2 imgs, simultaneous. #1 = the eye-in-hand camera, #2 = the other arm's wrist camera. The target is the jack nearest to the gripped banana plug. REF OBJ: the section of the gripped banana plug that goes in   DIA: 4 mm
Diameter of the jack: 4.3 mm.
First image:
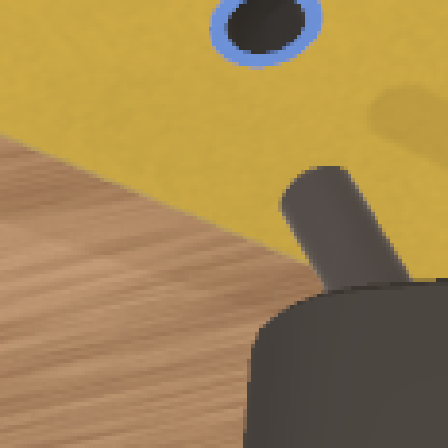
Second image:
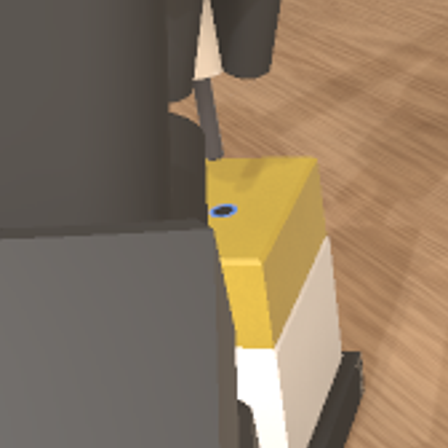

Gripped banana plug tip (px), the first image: (311, 186)
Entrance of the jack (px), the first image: (265, 23)
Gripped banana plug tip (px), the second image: (215, 159)
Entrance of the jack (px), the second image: (223, 211)
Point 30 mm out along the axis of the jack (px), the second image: (203, 81)
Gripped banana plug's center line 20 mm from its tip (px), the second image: (198, 66)
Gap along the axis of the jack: 12.4 mm
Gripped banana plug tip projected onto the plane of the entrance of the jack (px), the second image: (223, 211)
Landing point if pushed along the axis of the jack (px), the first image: (265, 23)
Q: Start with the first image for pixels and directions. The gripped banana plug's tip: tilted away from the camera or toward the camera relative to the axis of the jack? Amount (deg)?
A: Toward, 5°
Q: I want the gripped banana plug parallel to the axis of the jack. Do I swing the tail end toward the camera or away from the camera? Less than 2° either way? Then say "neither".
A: Toward
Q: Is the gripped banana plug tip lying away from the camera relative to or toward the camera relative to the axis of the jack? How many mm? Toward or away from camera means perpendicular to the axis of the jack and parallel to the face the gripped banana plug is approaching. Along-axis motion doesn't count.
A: 0.0 mm
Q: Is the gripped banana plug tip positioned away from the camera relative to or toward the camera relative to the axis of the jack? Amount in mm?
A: 0.0 mm
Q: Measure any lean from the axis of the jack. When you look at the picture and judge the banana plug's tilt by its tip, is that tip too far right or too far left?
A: The tip is too far left.
